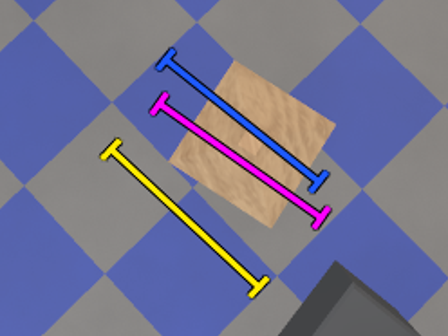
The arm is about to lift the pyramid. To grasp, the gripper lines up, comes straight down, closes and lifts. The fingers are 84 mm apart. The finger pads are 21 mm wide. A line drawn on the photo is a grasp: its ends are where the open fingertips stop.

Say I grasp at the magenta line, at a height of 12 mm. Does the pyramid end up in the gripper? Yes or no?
No
